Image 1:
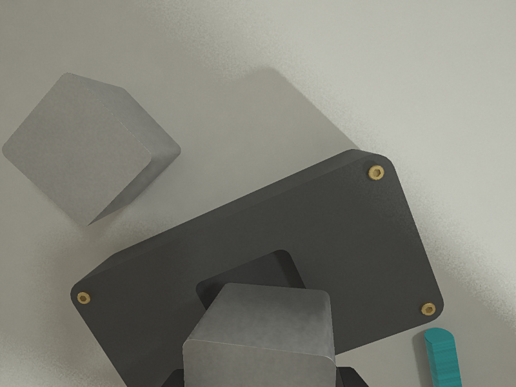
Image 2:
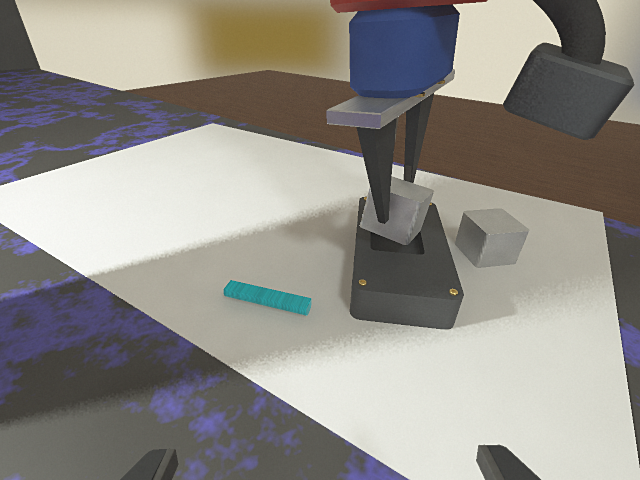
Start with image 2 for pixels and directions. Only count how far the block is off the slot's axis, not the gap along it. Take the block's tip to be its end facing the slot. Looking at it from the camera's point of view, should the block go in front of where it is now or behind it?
behind
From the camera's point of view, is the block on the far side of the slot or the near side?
The near side
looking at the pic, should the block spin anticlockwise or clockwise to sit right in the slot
anticlockwise
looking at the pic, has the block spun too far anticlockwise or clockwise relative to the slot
clockwise
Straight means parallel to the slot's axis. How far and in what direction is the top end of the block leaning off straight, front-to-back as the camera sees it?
7° away from the camera
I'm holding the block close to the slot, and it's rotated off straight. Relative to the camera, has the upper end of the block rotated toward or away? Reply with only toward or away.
away
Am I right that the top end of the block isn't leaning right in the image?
No
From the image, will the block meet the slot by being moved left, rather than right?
No
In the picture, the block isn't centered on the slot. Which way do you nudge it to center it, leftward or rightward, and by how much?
Rightward, 4.3 mm
